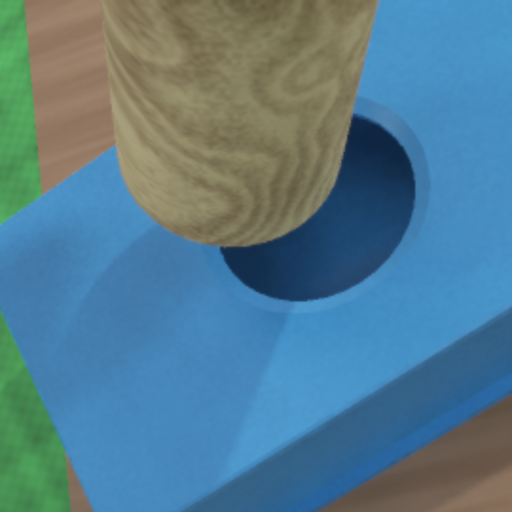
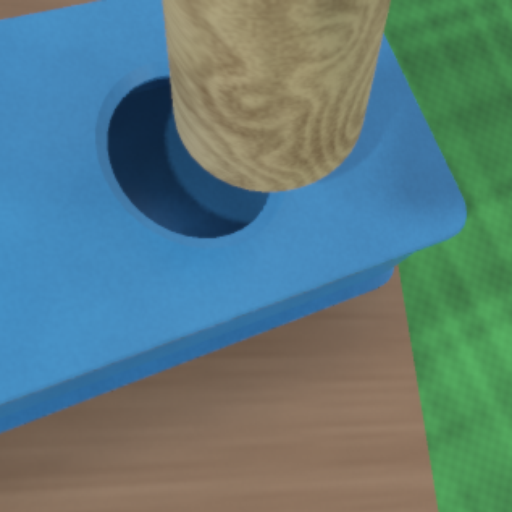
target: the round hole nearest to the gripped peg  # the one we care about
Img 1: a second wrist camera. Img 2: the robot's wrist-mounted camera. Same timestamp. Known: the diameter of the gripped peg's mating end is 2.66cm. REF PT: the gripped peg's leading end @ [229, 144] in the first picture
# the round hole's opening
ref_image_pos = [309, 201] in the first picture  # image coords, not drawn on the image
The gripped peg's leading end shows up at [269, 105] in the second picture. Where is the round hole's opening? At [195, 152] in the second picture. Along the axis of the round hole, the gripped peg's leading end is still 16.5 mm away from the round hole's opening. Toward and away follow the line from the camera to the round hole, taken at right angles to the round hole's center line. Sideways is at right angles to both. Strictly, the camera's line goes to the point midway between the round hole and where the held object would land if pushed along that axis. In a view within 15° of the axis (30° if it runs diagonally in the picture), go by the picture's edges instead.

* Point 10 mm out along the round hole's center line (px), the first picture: [286, 163]
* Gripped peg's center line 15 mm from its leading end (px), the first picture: [233, 70]
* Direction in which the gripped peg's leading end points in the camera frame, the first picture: [-0.01, 0.28, 0.96]
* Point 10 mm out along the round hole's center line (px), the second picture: [218, 120]
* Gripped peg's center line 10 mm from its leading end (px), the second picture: [271, 63]
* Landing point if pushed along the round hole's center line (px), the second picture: [225, 158]
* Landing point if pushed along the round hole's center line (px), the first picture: [272, 207]
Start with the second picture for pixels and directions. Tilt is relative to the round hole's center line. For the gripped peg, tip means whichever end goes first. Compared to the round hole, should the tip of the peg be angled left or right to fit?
Left.
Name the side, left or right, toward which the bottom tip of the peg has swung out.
right
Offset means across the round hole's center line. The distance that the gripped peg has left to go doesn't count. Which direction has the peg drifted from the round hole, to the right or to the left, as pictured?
It has drifted to the right.
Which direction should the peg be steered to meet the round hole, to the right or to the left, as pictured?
It should be steered to the left.
